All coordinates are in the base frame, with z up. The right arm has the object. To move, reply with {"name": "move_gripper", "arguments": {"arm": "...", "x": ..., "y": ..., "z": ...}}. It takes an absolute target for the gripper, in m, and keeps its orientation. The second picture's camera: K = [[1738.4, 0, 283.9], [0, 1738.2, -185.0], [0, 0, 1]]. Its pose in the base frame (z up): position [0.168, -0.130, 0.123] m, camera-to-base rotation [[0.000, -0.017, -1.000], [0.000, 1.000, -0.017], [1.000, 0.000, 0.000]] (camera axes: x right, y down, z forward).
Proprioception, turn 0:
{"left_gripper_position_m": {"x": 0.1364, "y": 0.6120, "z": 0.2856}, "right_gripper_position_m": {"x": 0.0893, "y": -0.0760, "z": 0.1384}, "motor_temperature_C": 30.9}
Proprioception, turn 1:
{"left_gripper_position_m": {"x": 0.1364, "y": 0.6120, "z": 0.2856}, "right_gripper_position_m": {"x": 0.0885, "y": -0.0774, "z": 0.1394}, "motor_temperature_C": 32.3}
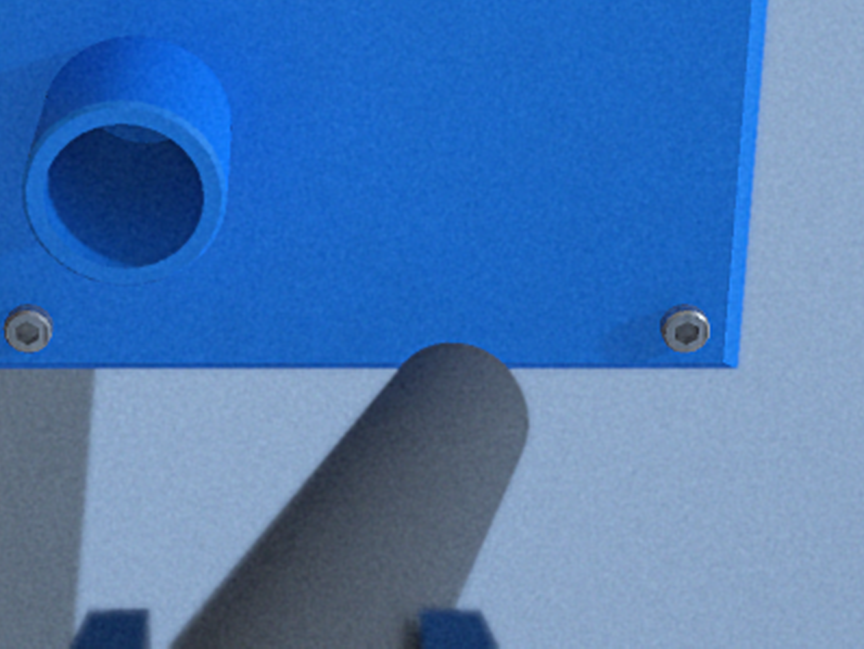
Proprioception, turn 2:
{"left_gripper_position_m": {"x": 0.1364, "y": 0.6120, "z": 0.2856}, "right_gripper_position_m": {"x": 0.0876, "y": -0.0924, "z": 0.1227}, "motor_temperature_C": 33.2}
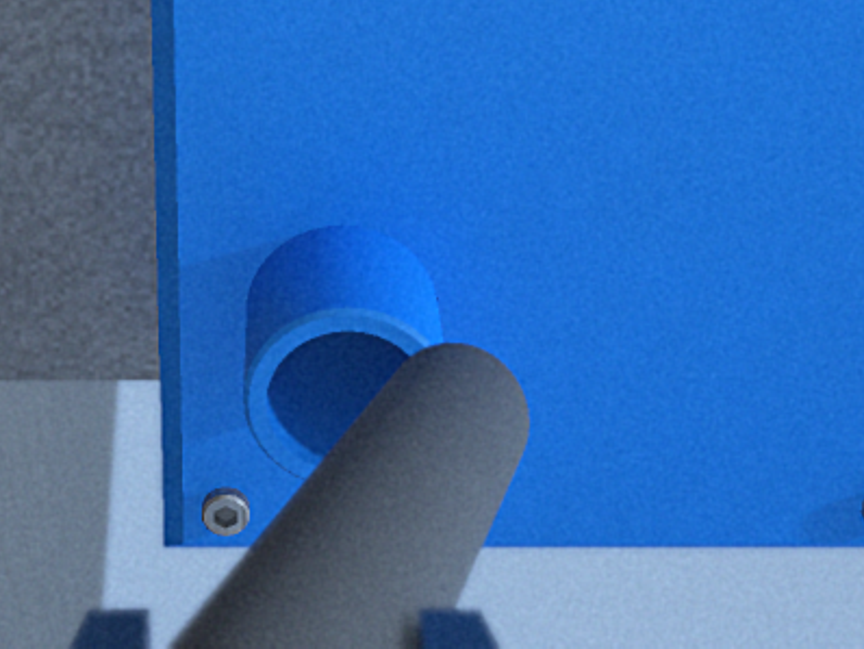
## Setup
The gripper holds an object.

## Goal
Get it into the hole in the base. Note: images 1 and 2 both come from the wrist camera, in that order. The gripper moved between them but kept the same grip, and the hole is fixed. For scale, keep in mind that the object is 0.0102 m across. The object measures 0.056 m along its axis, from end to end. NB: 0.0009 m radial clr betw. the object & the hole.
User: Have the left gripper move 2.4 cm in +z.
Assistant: {"name": "move_gripper", "arguments": {"arm": "left", "x": 0.1364, "y": 0.6120, "z": 0.3096}}
